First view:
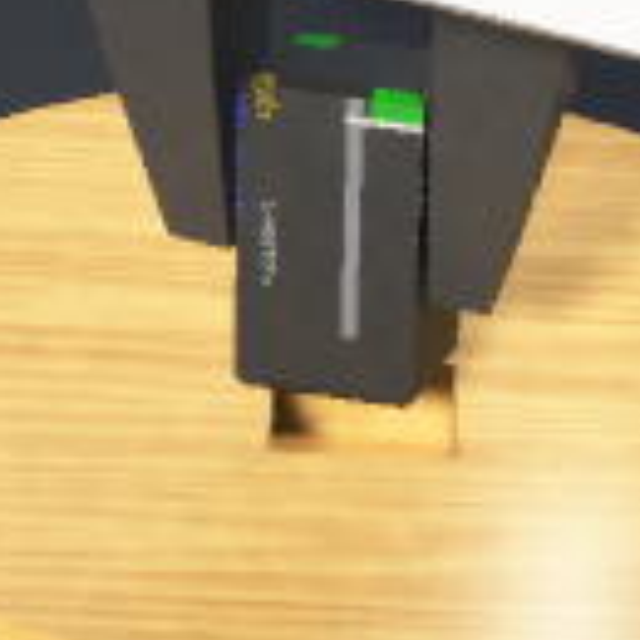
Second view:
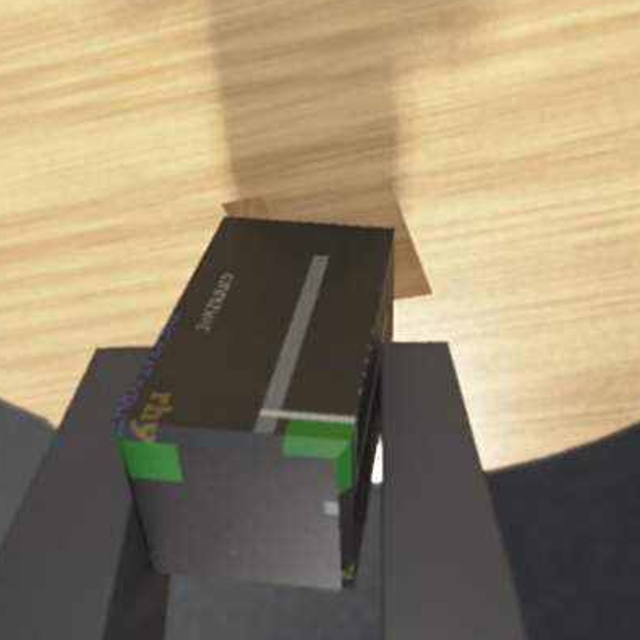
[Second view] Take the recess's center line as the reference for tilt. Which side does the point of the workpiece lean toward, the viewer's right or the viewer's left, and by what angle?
The viewer's right, 4°
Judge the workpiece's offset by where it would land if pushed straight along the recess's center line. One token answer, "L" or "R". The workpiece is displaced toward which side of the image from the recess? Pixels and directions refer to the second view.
L
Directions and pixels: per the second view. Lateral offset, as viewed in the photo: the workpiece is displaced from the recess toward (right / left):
Left
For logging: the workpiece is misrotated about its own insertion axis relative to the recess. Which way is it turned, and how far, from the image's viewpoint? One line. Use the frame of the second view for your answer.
clockwise 17 degrees
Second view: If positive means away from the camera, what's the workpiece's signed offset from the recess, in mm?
+1.5 mm
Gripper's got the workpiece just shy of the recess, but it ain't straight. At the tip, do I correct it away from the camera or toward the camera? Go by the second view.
Toward
